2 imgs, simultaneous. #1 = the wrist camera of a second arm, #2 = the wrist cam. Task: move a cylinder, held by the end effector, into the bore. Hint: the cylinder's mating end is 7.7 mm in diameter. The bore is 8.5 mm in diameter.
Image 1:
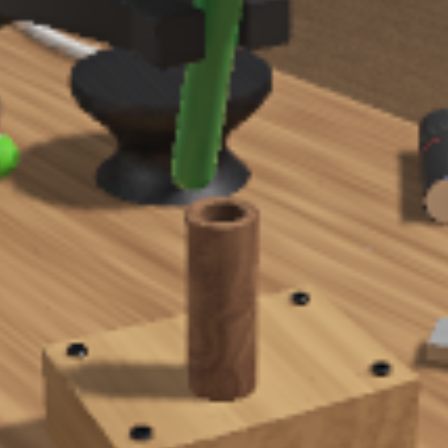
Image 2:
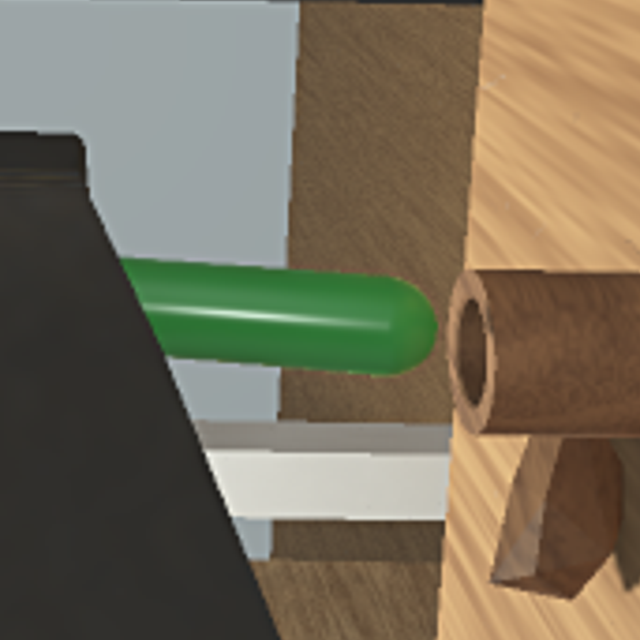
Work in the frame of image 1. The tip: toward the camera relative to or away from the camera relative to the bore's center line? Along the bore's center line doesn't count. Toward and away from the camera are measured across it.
Away
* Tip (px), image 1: (190, 187)
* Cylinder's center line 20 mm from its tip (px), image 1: (205, 88)
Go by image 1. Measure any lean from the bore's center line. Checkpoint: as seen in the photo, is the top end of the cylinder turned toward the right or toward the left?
right
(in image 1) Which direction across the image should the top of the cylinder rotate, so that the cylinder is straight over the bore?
Left
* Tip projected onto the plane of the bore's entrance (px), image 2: (489, 330)
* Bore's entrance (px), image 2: (470, 351)
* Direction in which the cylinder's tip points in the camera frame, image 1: [-0.14, 0.89, 0.44]
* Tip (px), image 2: (436, 329)
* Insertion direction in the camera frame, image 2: [1.00, 0.02, 0.01]
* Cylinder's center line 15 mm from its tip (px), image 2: (239, 314)
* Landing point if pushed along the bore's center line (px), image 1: (190, 208)
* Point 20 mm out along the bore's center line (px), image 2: (220, 346)
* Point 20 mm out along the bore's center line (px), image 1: (221, 105)
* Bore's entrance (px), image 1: (222, 211)
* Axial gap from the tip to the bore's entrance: 4.1 mm
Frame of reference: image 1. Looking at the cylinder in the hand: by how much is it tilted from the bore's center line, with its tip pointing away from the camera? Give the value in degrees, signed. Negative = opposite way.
9
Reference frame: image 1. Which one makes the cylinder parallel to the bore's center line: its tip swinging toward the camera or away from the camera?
Toward
